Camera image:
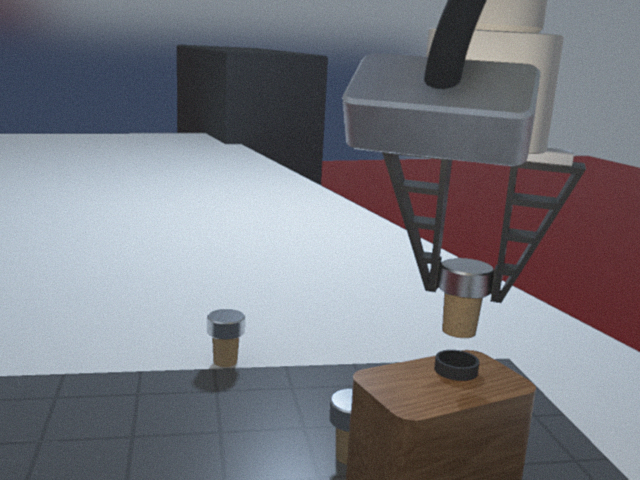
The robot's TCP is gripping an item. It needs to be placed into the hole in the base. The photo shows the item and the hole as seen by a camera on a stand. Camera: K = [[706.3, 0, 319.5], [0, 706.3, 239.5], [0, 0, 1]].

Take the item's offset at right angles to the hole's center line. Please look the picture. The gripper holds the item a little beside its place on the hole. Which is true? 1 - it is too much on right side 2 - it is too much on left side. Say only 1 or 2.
2
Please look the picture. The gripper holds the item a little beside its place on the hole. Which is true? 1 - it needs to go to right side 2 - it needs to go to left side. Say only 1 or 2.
1
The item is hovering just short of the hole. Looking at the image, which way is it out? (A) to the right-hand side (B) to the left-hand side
B
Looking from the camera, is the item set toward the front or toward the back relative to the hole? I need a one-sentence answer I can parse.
It is set toward the front.
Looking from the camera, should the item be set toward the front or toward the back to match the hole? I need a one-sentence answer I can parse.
It should be set toward the back.
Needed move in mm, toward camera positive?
-4 mm
